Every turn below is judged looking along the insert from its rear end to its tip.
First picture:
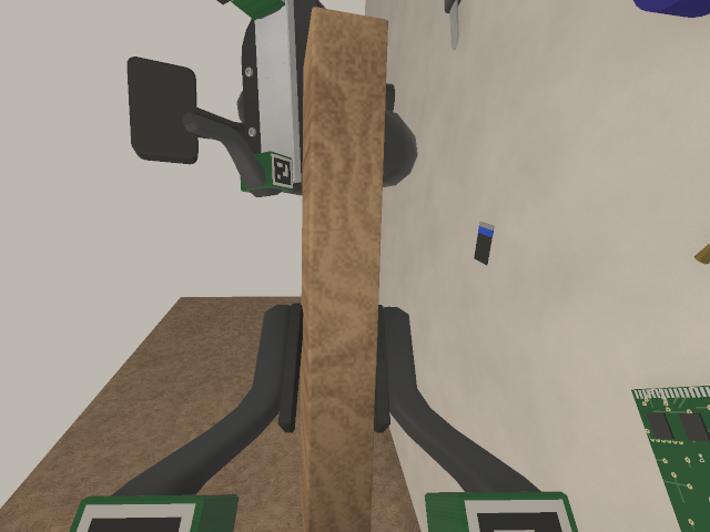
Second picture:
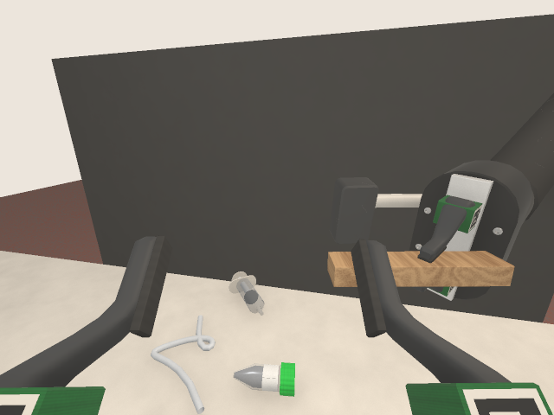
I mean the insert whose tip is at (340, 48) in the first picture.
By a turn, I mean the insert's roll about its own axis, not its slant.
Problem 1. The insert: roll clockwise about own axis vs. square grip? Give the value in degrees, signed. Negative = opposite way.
10
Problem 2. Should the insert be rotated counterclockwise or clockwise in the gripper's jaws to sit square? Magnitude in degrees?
counterclockwise, 10°
